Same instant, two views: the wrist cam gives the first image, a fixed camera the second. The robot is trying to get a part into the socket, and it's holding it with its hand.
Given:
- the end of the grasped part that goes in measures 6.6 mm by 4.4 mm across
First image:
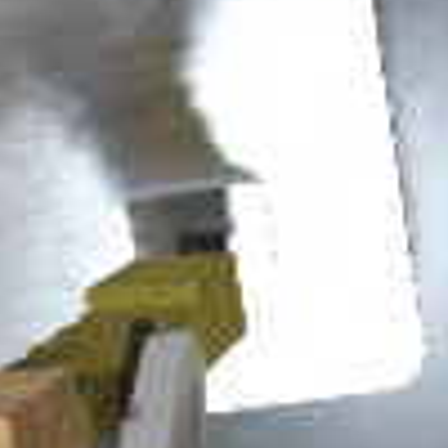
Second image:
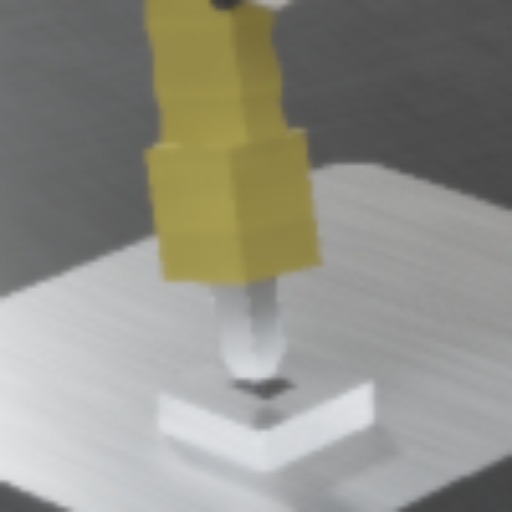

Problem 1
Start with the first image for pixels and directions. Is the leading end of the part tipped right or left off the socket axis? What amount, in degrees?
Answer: right, 16°

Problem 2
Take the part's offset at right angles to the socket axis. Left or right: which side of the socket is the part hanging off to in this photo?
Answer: right

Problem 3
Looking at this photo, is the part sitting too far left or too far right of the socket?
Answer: It's sitting too far right.

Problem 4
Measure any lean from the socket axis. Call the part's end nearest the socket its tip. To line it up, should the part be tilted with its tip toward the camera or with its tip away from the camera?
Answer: Tilt it 3° with its tip toward the camera.

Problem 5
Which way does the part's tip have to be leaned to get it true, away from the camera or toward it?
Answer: Toward

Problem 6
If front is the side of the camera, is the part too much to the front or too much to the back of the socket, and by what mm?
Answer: Too much to the back, 1.6 mm.

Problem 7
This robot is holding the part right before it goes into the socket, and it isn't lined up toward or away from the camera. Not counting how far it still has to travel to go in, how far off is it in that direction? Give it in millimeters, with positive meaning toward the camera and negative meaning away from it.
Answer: -1.6 mm

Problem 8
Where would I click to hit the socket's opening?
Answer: [202, 249]

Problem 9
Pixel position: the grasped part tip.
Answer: [221, 271]

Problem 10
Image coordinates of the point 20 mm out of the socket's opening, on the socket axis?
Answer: [188, 304]

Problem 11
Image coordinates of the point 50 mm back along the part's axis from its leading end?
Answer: [70, 388]

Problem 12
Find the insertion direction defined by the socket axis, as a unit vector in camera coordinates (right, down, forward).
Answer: [0.03, -0.32, 0.95]

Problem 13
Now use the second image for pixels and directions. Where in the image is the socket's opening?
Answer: [262, 384]

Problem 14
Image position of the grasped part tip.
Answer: [256, 377]

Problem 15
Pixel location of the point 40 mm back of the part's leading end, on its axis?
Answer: [211, 39]

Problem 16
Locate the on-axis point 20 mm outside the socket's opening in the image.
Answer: [247, 229]

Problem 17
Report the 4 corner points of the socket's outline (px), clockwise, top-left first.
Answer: [225, 384], [258, 369], [299, 385], [266, 400]

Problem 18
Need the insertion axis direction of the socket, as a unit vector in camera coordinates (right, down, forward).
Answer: [0.03, 0.94, 0.35]

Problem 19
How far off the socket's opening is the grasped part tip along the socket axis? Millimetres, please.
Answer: 2.7 mm

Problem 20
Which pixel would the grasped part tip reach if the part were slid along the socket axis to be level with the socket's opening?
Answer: [258, 398]

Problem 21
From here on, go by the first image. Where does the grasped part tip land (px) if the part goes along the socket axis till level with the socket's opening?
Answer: [223, 264]
